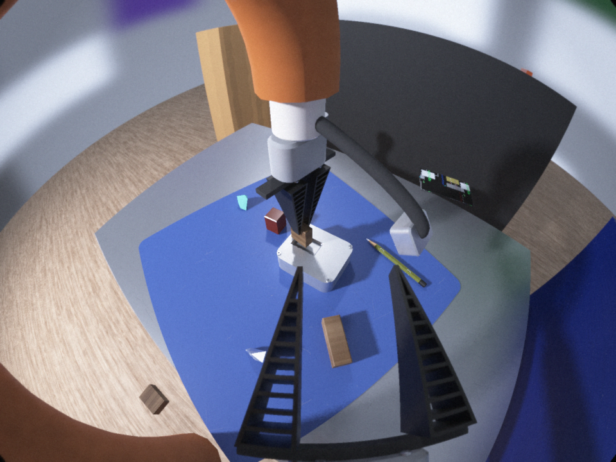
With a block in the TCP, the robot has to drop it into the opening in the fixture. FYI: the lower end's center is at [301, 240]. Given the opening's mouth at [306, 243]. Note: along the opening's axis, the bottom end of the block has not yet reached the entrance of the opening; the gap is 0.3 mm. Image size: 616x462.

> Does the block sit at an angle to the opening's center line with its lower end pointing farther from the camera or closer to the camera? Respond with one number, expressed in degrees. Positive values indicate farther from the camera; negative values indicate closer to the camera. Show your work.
If it were straight, the block would be seen about 37° from end-on
It's seen about 37° from end-on
Its top leans 37 - 37 = 0°
=> 0

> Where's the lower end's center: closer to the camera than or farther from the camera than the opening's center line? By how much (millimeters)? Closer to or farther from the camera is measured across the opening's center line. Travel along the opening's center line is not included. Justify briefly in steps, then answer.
Lower end at [301, 240], opening at [306, 243]
Gap along the axis ≈ 0.3 mm
Pushed straight in, it lands at [301, 240]
Its miss has a component of 3.4 px farther from the camera
Scale that way ≈ 0.58 px/mm
Offset = 3.4 / 0.58 = 5.9 mm
=> 5.9 mm farther

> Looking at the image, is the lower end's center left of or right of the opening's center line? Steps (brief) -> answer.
Lower end at [301, 240], opening at [306, 243]
Gap along the axis ≈ 0.3 mm
Pushed straight in, it lands at [301, 240]
Its miss has a component of 5.1 px left
Scale that way ≈ 0.72 px/mm
Offset = 5.1 / 0.72 = 7.1 mm
=> left
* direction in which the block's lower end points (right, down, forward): [0.00, 0.64, 0.77]
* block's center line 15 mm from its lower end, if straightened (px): [301, 233]
